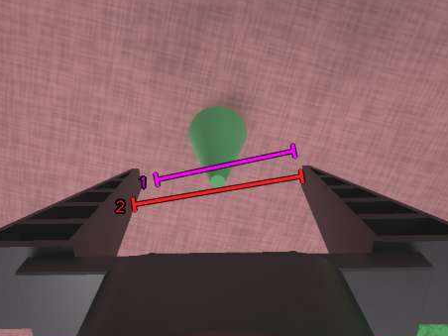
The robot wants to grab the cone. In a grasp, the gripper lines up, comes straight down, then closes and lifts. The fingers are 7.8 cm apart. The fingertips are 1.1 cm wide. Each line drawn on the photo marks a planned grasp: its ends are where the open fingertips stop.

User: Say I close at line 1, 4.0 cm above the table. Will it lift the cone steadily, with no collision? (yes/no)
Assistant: yes
